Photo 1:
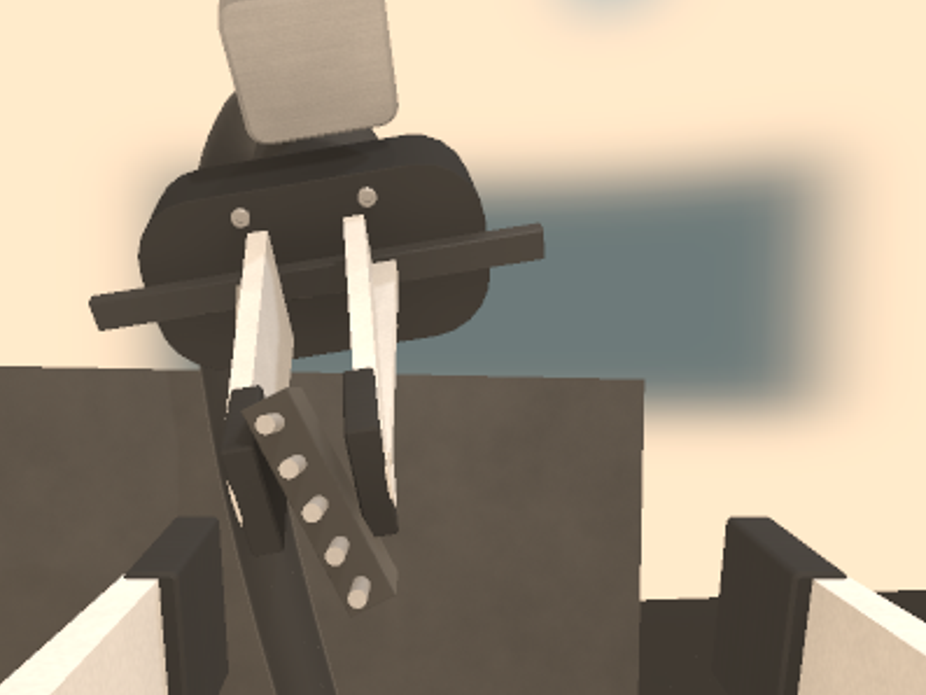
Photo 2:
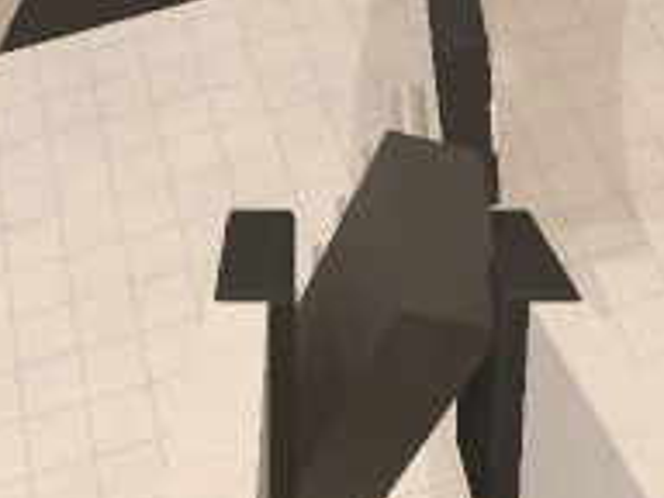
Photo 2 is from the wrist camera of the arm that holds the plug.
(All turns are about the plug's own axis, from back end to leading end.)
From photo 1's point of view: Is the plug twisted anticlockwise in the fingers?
yes
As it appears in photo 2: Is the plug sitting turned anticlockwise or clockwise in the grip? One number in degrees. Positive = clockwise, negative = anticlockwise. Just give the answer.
18
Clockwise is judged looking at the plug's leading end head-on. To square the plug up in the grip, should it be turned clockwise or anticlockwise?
clockwise
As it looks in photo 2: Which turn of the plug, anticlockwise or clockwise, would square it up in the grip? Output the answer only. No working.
anticlockwise
